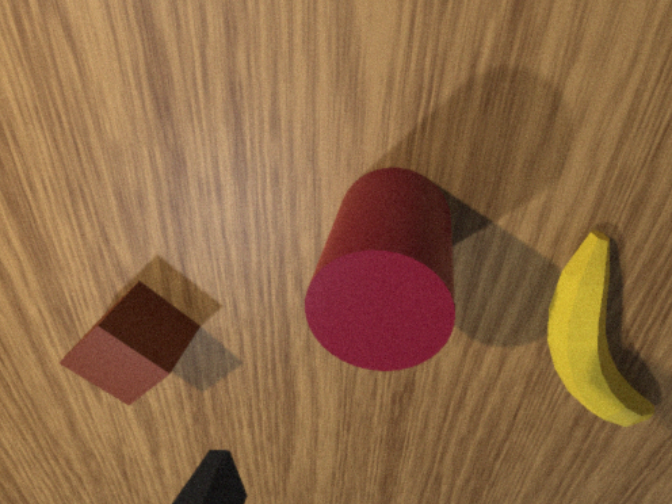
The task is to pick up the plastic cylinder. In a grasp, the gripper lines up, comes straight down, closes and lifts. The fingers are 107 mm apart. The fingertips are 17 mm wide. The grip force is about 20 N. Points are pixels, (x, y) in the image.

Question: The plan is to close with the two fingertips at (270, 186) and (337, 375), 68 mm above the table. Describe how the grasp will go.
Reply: It slips out as the fingers close.
